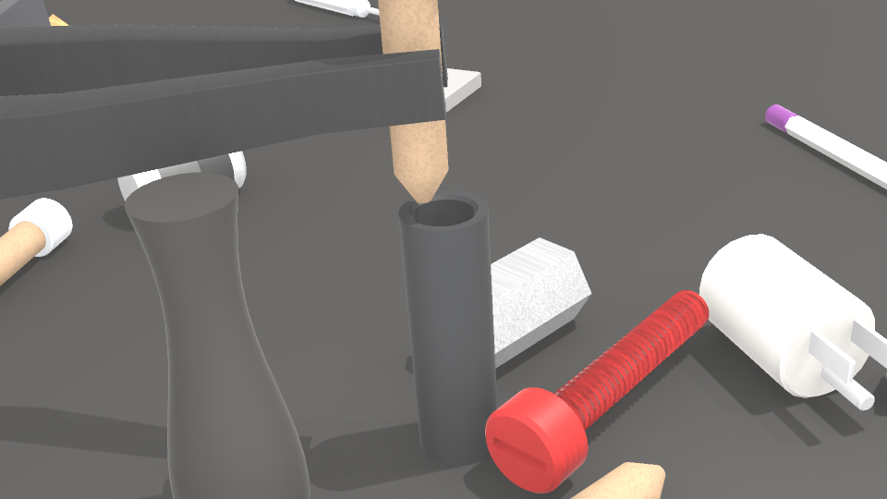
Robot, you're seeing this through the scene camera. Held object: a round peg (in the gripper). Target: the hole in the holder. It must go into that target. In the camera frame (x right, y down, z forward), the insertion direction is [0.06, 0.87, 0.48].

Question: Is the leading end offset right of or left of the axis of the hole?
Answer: left
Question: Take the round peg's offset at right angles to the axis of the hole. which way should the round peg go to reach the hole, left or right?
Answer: right
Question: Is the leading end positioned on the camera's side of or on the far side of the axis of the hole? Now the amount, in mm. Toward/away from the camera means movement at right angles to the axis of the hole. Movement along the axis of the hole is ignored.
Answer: far side, 0.4 mm
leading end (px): [423, 200]
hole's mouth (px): [443, 210]
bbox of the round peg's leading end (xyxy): [416, 196, 431, 203]
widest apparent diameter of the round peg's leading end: 15 px
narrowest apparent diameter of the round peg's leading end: 6 px
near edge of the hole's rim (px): [444, 224]
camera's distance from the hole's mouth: 23.4 cm
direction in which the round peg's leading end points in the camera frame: [0.06, 0.88, 0.47]
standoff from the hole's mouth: 2.6 mm
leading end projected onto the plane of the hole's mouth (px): [424, 210]
